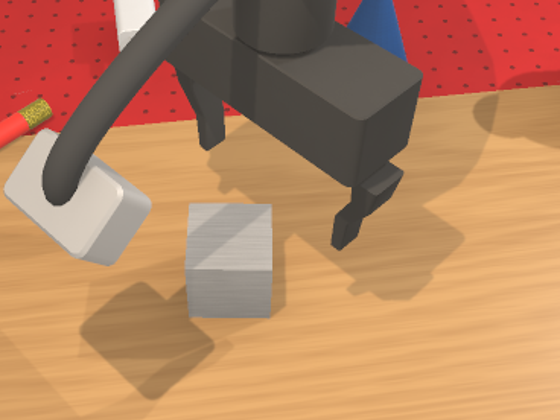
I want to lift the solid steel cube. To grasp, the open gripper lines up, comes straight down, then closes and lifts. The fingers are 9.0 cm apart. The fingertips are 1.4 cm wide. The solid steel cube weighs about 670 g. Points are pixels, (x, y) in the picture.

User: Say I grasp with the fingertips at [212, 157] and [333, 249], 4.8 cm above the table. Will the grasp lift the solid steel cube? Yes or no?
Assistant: No
